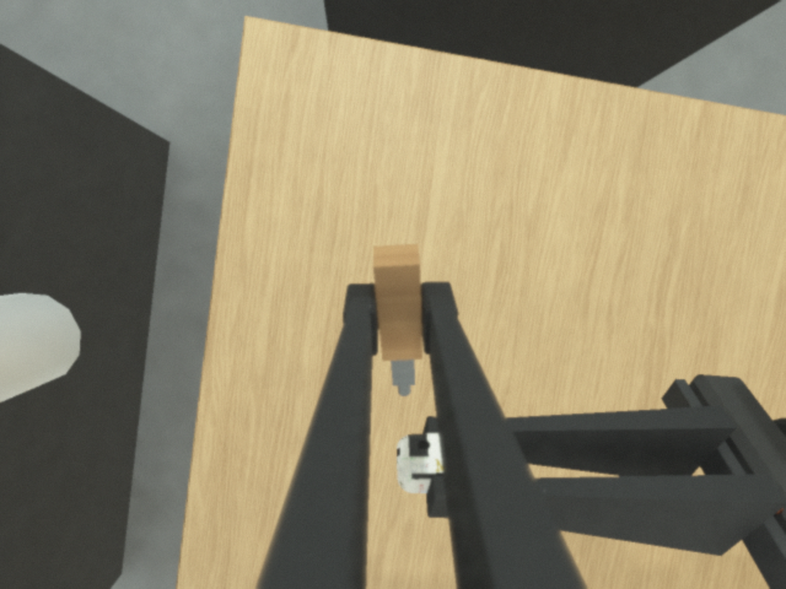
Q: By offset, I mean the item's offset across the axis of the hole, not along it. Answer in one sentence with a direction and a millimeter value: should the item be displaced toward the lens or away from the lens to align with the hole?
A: It should be displaced 4.5 mm toward the lens.
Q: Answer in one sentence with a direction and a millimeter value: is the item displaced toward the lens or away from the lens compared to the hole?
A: It is displaced 4.5 mm away from the lens.
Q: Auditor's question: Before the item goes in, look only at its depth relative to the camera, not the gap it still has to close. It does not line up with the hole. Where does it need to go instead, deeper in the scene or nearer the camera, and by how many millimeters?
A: Nearer the camera, 4.5 mm
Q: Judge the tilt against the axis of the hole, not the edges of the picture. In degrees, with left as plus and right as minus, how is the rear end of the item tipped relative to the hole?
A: +2°
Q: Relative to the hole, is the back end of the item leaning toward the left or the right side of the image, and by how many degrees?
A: Toward the left side, 2 degrees
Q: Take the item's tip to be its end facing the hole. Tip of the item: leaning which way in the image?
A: Right
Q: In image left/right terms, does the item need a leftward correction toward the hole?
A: No
